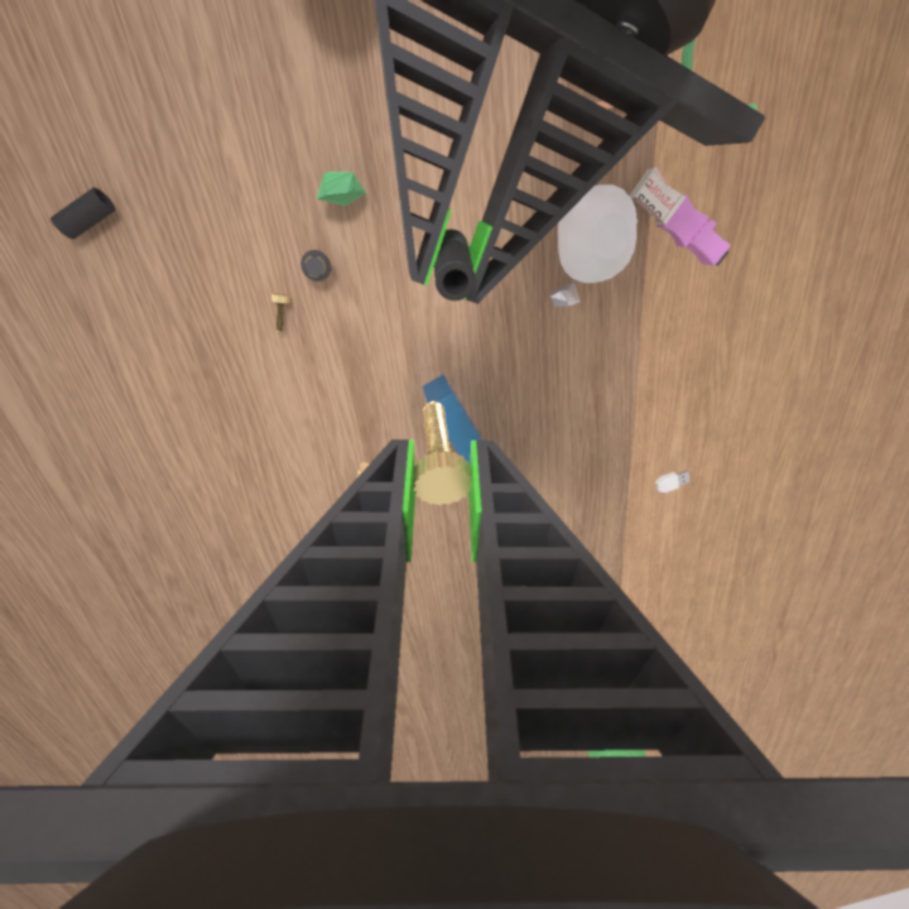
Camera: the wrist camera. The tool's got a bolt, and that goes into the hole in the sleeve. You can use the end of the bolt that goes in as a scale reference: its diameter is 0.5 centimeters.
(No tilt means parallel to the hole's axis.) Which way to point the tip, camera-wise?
Away from the camera.

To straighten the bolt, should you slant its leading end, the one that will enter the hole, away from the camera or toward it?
away

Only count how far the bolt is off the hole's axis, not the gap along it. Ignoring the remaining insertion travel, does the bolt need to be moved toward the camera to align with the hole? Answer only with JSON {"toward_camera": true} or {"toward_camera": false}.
{"toward_camera": true}

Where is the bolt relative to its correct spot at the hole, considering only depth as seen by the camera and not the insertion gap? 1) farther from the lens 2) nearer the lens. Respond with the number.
1

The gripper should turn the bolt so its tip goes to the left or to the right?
So the tip goes to the right.

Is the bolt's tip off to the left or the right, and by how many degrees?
The left, 3°

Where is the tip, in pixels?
[433, 409]

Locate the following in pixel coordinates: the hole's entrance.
[455, 282]

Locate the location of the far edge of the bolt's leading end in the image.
[434, 416]

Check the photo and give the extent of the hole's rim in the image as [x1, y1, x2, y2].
[442, 269, 468, 294]

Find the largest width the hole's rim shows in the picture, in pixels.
26 px

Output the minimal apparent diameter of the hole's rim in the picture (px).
25 px

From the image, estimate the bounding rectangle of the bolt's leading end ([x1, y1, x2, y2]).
[423, 401, 443, 416]

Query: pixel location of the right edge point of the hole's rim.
[468, 281]

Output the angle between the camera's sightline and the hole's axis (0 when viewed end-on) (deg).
23°

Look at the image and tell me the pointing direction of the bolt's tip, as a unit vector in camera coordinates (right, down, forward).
[-0.11, -0.71, 0.70]

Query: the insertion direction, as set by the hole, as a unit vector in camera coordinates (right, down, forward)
[-0.06, -0.69, 0.72]

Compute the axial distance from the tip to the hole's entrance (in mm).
24.3 mm

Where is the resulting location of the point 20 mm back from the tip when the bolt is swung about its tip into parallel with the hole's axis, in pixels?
[436, 468]

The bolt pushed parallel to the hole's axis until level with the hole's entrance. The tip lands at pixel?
[431, 355]
